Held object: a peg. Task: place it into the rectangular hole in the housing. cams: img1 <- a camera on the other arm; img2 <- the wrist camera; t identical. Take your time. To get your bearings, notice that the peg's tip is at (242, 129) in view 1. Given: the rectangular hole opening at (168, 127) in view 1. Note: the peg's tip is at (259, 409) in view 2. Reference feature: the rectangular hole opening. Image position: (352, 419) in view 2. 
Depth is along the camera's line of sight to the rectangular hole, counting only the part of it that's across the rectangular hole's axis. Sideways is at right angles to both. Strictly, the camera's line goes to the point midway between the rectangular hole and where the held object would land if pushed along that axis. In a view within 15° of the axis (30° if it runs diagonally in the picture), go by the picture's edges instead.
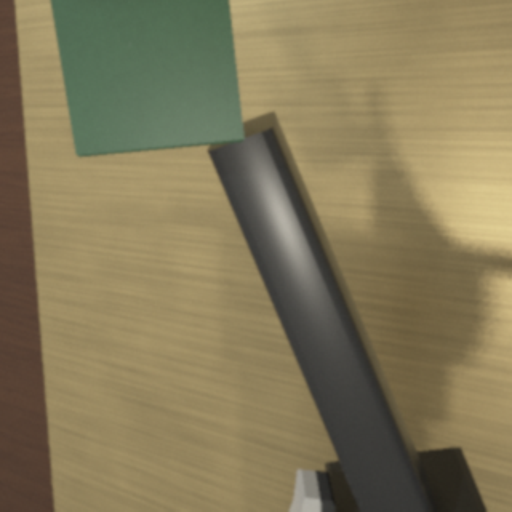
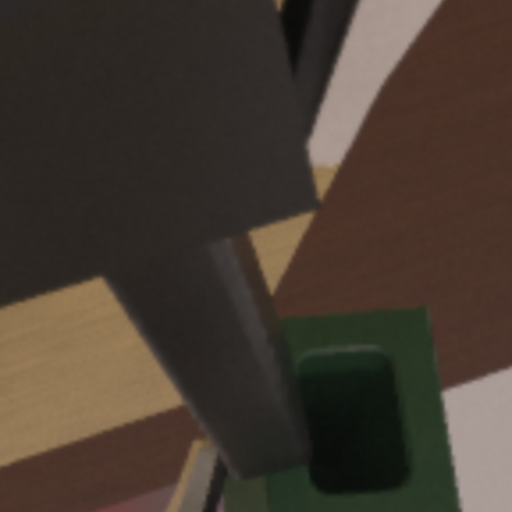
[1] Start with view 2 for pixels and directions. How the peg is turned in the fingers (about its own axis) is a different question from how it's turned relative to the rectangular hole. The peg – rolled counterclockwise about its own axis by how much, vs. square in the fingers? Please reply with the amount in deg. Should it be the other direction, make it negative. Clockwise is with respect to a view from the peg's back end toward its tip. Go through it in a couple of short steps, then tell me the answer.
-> Across its tip, its midline runs from (219, 419) to (301, 398)
Square in the fingers, that would run from (218, 415) to (301, 402)
So it's rolled about 6° counterclockwise
Final answer: 6

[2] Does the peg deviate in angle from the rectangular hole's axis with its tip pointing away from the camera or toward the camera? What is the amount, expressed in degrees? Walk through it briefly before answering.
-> Tip at (259, 409)
50 mm back along its center line: (150, 182)
If it were straight, that would be at (356, 104)
The difference has a component of 120.2 px toward the camera
At about 13.2 px/mm, that's 120.2 / 13.2 = 9.1 mm
Its back end leans asin(9.1 / 50) = 10° that way, so its tip points away from the camera
Final answer: 10 degrees away

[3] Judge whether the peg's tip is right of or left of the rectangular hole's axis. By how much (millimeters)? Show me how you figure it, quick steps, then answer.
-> Tip at (259, 409), rectangular hole at (352, 419)
Gap along the axis ≈ 1.6 mm
Pushed straight in, it lands at (257, 415)
Its miss has a component of 88.8 px left
Scale that way ≈ 9.48 px/mm
Offset = 88.8 / 9.48 = 9.4 mm
Final answer: 9.4 mm left

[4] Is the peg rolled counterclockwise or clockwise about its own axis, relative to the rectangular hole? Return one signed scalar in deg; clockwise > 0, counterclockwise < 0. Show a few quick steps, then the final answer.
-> Across its tip, its midline runs from (219, 419) to (301, 398)
Matched to the rectangular hole, that would run from (218, 416) to (301, 401)
So it's rolled about 5° counterclockwise
Final answer: -5

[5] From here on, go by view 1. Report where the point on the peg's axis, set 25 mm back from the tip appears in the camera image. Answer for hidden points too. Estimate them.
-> (312, 294)

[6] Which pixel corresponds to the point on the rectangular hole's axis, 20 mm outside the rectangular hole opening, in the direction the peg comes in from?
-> (186, 261)

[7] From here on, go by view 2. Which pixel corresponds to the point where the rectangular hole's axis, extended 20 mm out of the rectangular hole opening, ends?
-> (396, 331)

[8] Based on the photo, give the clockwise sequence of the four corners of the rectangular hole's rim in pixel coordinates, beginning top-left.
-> (294, 354), (391, 346), (412, 486), (312, 493)

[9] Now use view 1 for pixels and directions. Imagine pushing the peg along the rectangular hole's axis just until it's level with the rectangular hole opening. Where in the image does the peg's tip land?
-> (241, 118)

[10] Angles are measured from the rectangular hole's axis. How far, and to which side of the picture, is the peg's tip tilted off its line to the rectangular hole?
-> 16° to the left

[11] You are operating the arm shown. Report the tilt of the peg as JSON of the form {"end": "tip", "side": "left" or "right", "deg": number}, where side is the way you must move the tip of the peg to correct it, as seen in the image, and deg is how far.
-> {"end": "tip", "side": "right", "deg": 16}
